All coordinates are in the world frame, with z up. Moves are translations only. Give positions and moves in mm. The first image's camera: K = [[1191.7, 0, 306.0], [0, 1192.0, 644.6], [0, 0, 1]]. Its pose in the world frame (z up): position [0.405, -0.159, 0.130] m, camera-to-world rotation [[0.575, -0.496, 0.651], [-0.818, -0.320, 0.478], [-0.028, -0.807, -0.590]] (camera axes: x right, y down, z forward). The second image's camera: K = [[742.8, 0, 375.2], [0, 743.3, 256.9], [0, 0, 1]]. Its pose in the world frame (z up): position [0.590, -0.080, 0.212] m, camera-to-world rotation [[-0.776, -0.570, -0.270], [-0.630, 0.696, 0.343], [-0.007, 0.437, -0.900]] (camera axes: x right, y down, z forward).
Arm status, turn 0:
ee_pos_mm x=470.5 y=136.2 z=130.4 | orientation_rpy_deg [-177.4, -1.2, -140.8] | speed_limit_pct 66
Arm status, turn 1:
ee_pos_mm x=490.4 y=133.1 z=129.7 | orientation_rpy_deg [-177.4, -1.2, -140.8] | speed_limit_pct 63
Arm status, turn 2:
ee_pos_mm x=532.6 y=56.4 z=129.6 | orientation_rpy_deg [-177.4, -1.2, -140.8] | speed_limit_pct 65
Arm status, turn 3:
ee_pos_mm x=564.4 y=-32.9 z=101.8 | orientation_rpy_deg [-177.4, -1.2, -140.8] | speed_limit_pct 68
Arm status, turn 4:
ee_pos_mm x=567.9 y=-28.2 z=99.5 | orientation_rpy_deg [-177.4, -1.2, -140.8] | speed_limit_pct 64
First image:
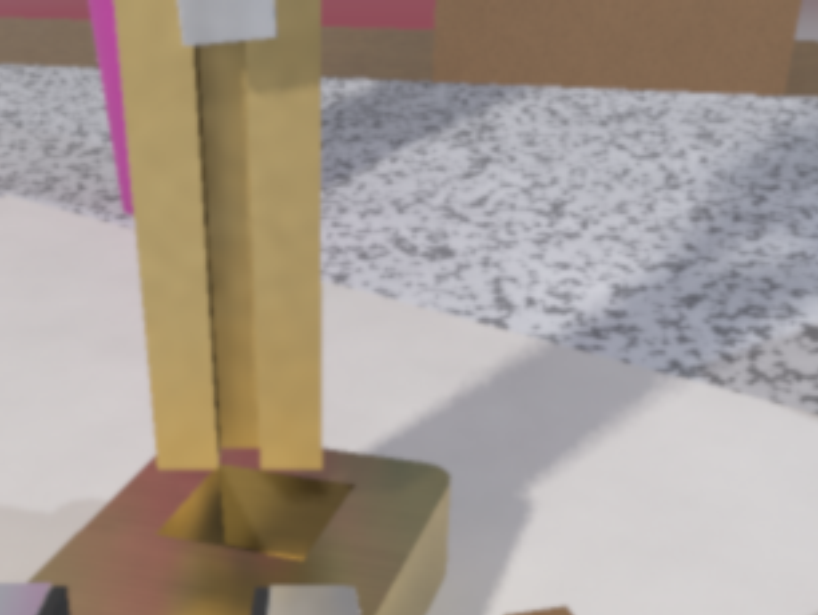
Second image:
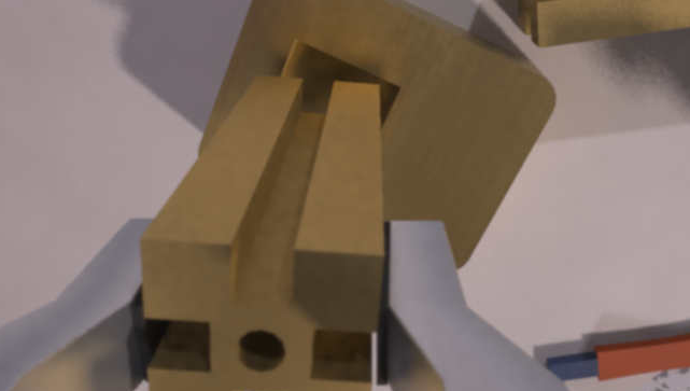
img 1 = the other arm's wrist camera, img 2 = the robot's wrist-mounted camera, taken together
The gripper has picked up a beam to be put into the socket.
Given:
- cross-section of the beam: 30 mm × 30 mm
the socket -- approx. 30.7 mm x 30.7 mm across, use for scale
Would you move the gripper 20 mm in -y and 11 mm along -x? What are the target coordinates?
x=556.9 y=-48.2 z=99.5
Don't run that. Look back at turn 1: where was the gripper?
x=490.4 y=133.1 z=129.7
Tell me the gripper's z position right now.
99.5 mm
